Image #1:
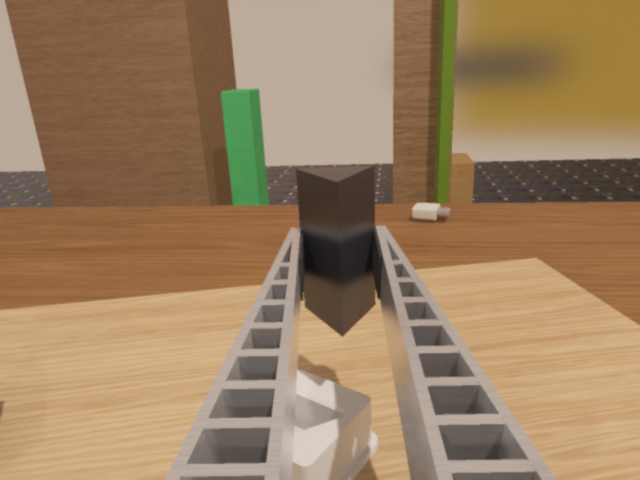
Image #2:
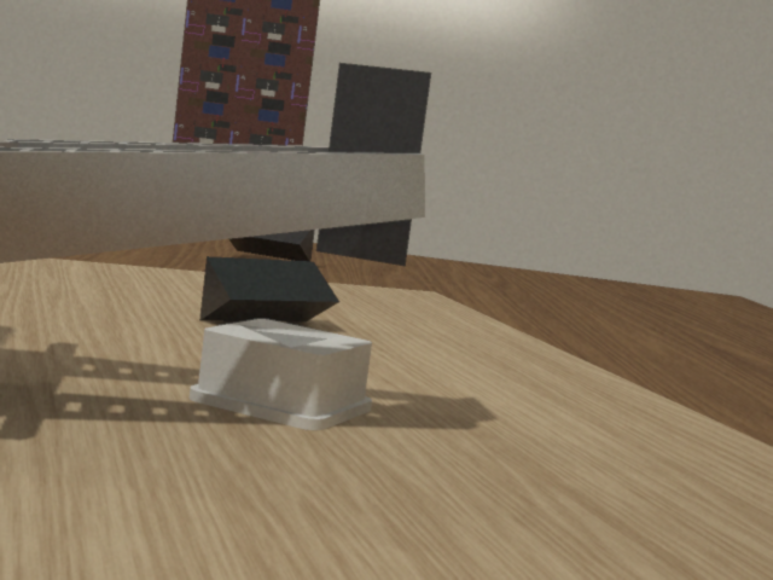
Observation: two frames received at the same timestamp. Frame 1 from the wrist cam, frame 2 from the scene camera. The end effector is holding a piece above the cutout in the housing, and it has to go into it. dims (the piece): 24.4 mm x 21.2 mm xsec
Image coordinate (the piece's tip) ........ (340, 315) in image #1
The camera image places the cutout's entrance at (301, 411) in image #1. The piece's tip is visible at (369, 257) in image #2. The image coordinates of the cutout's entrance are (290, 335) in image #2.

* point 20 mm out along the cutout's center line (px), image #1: (297, 357)
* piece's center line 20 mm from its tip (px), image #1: (338, 259)
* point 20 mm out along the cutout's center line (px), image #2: (298, 263)
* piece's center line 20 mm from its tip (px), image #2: (379, 180)
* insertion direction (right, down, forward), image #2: [-0.13, 0.98, 0.13]
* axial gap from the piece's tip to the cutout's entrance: 25.1 mm
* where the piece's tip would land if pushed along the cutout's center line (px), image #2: (357, 351)
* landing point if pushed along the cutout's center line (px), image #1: (343, 379)

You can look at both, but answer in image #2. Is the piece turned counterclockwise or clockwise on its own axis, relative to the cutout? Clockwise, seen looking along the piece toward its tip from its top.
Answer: counterclockwise

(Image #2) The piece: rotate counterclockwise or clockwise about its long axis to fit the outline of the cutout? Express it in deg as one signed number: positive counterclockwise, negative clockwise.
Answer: -35

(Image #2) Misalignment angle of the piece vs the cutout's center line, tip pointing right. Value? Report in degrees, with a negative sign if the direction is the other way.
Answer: 0

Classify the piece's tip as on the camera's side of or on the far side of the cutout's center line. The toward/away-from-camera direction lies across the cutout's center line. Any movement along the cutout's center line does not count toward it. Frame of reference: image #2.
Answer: camera's side

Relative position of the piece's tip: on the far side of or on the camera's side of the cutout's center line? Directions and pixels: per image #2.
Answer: camera's side
